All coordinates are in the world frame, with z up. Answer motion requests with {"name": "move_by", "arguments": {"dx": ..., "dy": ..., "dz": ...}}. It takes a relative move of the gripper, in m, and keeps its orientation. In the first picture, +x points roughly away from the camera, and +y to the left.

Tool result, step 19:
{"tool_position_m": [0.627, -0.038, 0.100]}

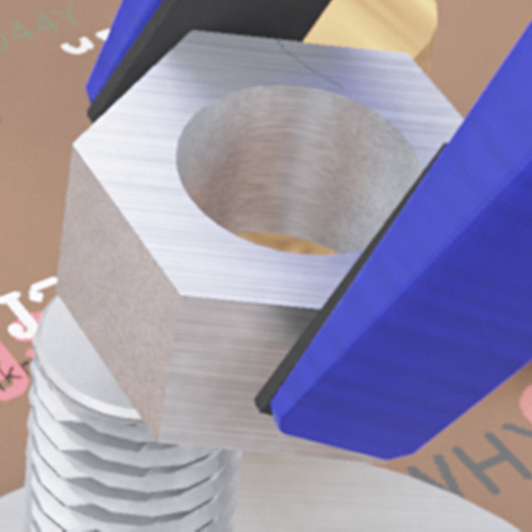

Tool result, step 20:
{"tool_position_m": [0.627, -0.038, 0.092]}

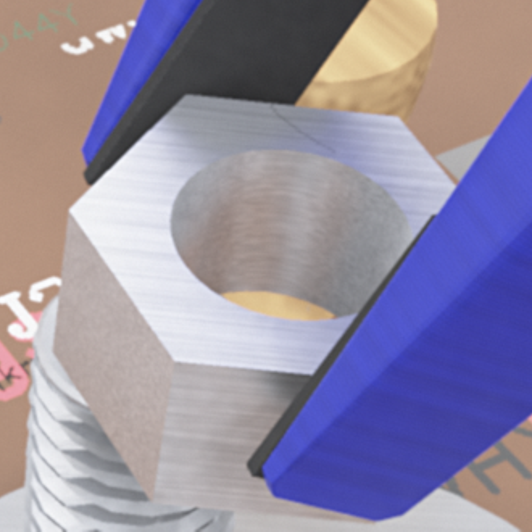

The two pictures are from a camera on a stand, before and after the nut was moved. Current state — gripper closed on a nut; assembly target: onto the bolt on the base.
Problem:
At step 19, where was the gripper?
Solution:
[0.627, -0.038, 0.100]
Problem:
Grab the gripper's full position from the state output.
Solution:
[0.627, -0.038, 0.092]
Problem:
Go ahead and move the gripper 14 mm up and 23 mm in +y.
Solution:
{"name": "move_by", "arguments": {"dx": 0.000, "dy": 0.023, "dz": 0.014}}
